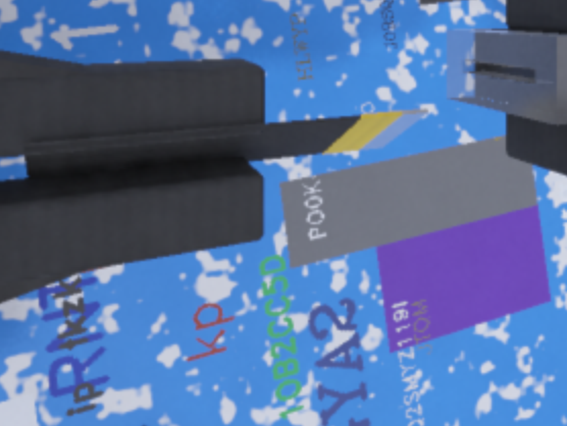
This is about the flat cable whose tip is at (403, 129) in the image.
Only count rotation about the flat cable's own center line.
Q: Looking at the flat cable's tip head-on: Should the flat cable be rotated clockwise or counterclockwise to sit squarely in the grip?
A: Counterclockwise
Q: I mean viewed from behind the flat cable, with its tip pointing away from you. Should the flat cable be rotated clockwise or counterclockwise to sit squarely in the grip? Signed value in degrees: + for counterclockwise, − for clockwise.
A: -27
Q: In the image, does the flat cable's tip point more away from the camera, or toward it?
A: Away
